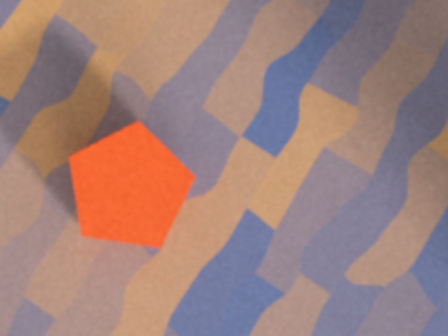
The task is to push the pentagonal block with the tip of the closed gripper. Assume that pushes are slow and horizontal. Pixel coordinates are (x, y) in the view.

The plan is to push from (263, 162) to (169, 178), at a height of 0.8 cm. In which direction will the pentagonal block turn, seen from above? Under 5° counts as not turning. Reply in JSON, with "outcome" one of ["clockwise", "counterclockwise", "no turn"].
{"outcome": "no turn"}
